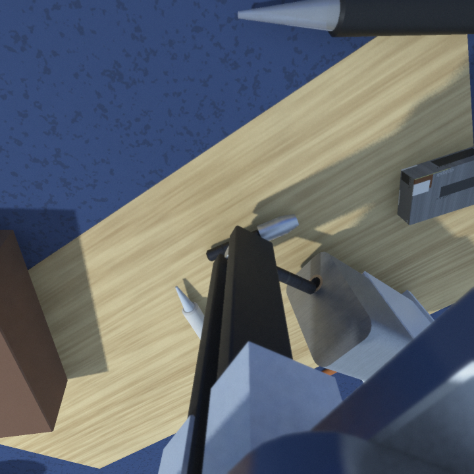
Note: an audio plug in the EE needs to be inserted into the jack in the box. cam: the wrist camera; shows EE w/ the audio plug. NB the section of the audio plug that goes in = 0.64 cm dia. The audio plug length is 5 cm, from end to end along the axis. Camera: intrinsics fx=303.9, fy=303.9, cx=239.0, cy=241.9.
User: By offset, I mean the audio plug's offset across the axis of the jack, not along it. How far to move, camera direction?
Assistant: 1.5 mm away from the camera.
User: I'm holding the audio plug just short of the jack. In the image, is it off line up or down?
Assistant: down
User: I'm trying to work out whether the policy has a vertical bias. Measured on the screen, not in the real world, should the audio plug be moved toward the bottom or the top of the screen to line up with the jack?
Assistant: Top
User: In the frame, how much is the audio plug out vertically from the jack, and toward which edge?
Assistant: 3.2 mm, toward the bottom edge
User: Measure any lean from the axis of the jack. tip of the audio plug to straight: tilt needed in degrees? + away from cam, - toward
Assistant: +12°
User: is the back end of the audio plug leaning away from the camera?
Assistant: yes
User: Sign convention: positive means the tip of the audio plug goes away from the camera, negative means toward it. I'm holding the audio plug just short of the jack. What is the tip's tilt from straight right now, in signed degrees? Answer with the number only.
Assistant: -12
